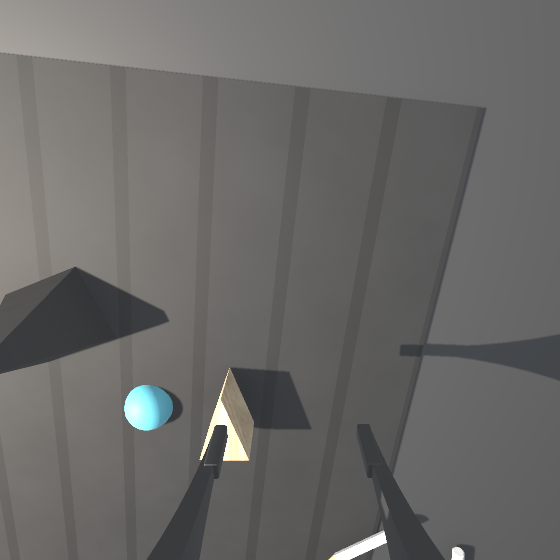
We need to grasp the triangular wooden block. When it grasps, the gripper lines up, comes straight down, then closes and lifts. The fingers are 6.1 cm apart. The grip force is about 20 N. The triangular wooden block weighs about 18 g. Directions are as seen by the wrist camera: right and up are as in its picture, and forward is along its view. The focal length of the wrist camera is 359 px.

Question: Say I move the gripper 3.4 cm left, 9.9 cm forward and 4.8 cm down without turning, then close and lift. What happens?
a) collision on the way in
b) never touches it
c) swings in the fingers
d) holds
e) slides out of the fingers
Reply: b
